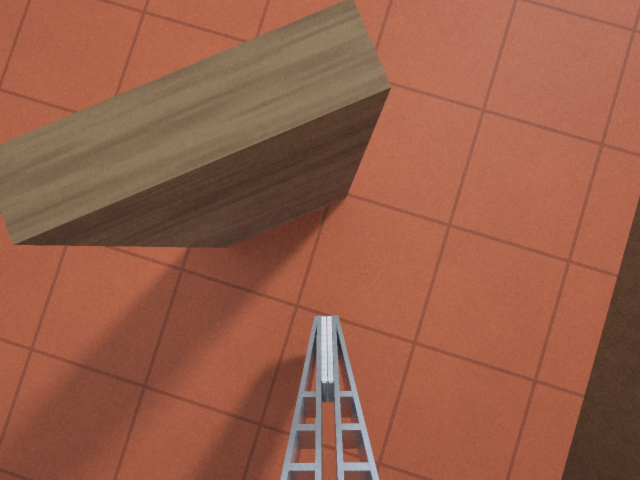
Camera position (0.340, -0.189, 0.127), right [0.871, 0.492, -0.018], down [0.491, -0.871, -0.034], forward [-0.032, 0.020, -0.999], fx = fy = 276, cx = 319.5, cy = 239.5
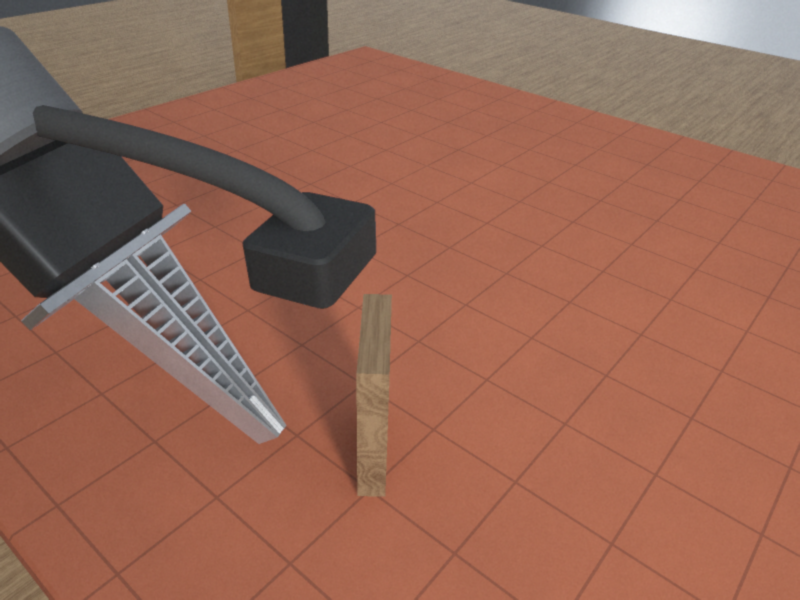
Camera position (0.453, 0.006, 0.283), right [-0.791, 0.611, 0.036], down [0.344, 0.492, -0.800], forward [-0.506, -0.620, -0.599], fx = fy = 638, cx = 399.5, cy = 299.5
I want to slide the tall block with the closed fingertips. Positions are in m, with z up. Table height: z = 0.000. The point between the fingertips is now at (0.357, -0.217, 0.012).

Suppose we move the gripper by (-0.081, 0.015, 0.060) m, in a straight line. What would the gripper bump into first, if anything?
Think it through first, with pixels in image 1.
Path of the gripper's tip: (326, 328) to (18, 151)
Height above the table: 0.012 m to 0.072 m
After 0.058 m, a finger hits the tall block at (180, 237).
Answer: The tall block
